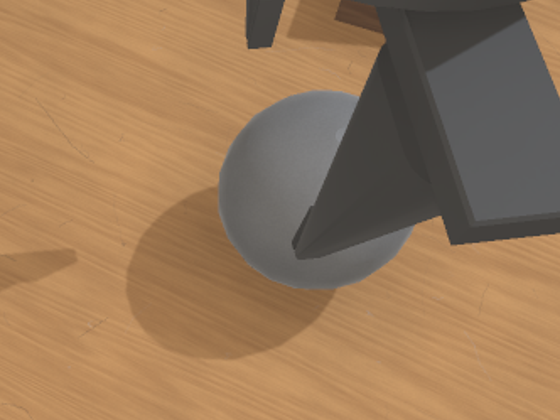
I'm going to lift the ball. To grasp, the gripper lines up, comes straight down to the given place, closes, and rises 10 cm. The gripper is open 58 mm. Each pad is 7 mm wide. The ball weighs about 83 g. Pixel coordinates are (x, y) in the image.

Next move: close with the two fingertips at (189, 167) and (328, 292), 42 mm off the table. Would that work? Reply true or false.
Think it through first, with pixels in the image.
Way in: clear.
The fingers overlap it by 10 mm from their tips.
They meet a corner or a slope.
That's too steep for friction to hold.
Answer: false
